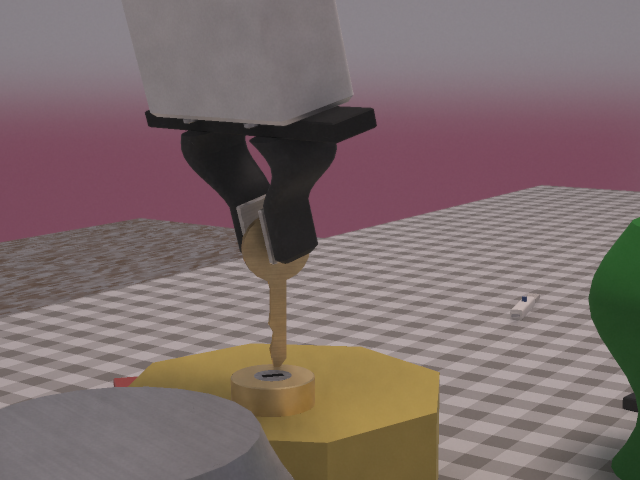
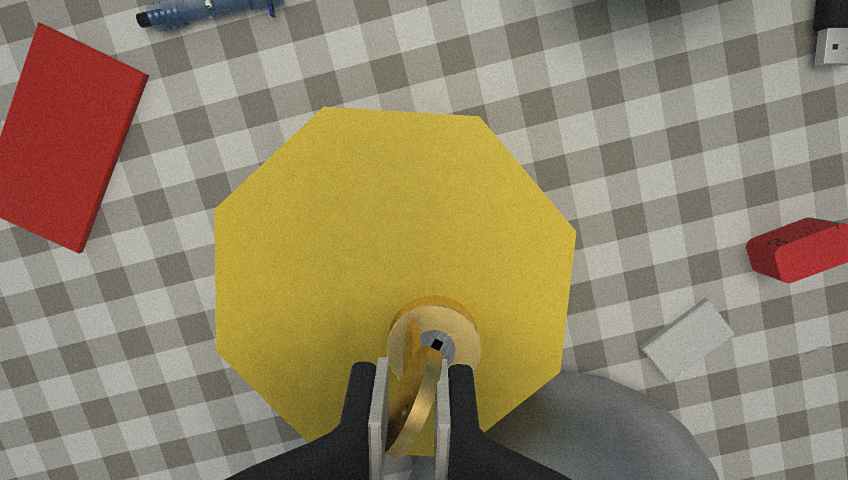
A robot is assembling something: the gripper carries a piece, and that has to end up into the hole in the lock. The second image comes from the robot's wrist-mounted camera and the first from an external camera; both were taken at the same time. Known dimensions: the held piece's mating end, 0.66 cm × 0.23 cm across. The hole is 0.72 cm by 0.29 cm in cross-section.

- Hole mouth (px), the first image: (272, 375)
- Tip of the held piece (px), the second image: (410, 328)
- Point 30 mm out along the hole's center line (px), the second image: (436, 400)
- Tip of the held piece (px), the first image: (276, 366)
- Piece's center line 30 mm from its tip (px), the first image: (276, 280)
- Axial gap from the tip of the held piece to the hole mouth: 0 mm
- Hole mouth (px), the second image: (434, 350)

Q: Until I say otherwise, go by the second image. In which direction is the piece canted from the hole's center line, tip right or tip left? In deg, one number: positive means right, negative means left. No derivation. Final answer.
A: -2

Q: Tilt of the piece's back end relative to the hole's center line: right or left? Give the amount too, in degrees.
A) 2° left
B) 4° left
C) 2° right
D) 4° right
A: C
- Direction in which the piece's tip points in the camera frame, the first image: [0.00, 0.98, 0.20]
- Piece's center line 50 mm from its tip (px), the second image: (411, 422)
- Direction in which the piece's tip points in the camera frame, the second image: [-0.03, -0.19, 0.98]
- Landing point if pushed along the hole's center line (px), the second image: (410, 327)
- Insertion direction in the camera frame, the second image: [0.00, -0.17, 0.98]

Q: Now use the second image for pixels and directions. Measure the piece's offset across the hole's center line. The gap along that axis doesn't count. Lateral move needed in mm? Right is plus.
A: 7 mm

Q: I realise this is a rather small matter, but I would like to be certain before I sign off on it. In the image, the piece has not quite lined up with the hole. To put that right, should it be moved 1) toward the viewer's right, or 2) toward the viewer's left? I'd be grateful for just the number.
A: 1
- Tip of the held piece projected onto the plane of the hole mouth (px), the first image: (276, 367)

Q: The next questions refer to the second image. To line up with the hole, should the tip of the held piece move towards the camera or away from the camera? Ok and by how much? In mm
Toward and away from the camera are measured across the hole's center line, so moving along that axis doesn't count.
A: Away, 7 mm

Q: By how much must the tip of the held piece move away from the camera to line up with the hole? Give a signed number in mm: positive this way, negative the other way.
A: 7

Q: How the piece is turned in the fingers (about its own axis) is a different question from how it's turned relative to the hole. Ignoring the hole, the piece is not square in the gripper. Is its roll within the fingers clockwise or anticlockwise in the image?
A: Clockwise

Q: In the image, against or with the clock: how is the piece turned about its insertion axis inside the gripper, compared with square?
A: with the clock
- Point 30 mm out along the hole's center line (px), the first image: (271, 287)
